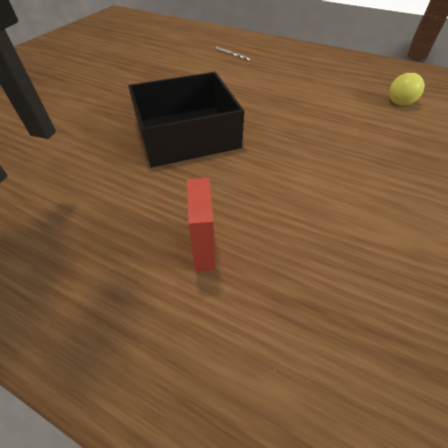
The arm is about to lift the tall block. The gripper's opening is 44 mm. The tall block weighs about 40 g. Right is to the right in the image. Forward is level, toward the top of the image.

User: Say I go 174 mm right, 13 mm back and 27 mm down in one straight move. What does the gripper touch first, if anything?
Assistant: The tall block
